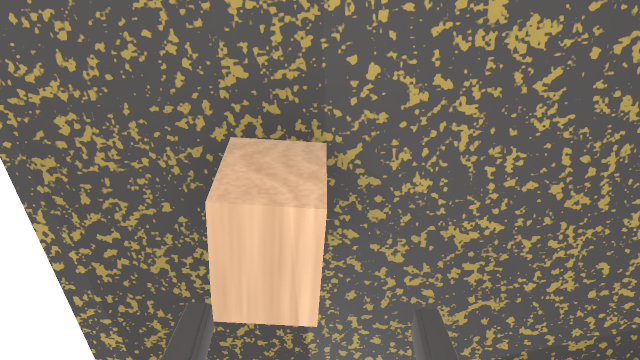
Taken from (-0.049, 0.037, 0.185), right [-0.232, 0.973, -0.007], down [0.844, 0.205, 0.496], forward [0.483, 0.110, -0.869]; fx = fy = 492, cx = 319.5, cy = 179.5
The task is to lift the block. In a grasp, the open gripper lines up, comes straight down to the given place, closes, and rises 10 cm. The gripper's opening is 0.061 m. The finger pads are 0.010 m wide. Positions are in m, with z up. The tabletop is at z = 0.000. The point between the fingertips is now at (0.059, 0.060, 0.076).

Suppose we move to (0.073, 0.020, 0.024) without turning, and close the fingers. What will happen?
A finger hits the block on the way in.

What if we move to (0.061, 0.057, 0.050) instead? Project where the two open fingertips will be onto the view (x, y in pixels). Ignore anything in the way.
(217, 262) and (390, 267)

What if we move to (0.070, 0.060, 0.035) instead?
(229, 258) and (387, 263)

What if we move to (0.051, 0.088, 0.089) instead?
(308, 346) and (525, 351)

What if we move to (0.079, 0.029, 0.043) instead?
(140, 273) and (303, 278)

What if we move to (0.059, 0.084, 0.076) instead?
(289, 328) and (485, 333)
